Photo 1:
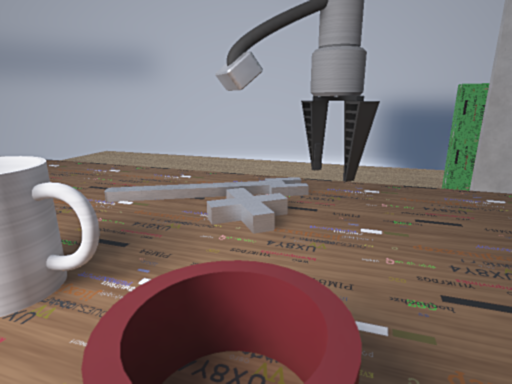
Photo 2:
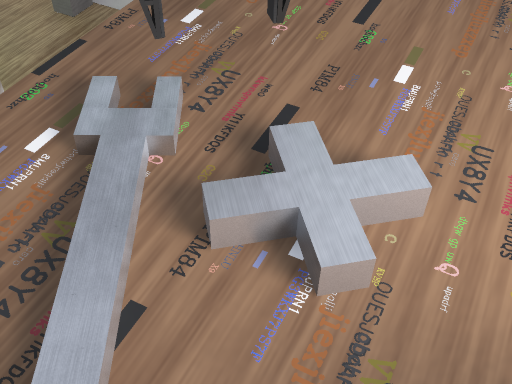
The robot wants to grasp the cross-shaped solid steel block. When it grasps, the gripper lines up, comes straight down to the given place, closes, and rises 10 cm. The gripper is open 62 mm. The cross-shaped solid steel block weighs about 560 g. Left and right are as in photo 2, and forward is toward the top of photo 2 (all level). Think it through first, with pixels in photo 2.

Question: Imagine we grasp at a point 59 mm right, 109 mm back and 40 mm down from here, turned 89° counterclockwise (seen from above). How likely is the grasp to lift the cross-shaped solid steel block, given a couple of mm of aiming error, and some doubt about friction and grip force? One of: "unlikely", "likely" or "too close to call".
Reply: Open fingertips: (310, 172) and (354, 263)
Their height above the table: -8 mm
Way in: a finger hits the cross-shaped solid steel block at (350, 227).
Answer: unlikely
